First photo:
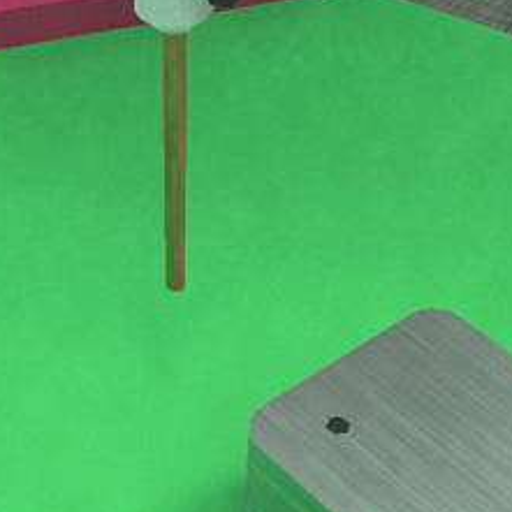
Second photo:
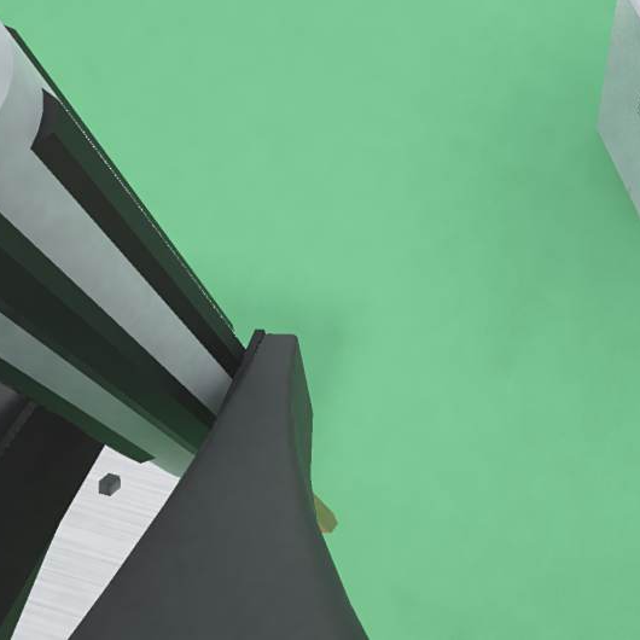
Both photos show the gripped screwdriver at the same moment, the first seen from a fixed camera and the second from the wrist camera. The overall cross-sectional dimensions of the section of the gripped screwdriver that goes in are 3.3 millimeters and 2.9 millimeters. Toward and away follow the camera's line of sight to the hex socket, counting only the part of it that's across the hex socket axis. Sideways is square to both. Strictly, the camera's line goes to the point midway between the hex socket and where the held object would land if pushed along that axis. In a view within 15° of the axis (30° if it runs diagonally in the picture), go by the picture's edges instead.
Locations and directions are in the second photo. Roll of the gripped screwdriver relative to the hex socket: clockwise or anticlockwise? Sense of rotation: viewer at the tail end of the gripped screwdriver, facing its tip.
Anticlockwise

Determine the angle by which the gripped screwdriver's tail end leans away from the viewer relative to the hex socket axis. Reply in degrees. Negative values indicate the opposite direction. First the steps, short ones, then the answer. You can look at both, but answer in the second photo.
Tip at [327, 523]
50 mm back along its center line: [220, 424]
If it were straight, that would be at [207, 420]
The difference has a component of 12.3 px toward the viewer
At about 10.43 px/mm, that's 12.3 / 10.43 = 1.2 mm
Its tail end leans asin(1.2 / 50) = 1° that way, so its tip points away from the viewer
Answer: -1

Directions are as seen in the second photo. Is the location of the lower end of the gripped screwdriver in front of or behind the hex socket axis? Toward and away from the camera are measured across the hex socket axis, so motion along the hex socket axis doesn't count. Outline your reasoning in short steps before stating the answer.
The second photo: tip at [327, 523], hex socket at [109, 484]
The first photo: tip at [175, 286], hex socket at [337, 425]
Let g be the gap along the axis, d the offset away from the second photo's camera, and s the offset downward in the second photo
s ≈ -10.9 mm
In the second photo it looks -28.4 mm out along the axis: 0.49 g + 0.87 d + 0.07 s = -28.4
In the first photo it looks 18.6 mm out along the axis: 0.67 g - 0.61 d + 0.42 s = 18.6
Solving: g = 3.7 mm, d = -33.9 mm
Answer: In front
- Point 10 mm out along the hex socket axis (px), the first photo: [343, 379]
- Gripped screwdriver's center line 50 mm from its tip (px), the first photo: [174, 22]
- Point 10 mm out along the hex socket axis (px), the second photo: [76, 468]
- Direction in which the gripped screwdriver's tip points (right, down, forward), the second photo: [-0.04, 0.43, 0.90]
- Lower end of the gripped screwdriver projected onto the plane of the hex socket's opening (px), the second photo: [332, 528]
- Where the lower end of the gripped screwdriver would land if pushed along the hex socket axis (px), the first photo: [175, 303]
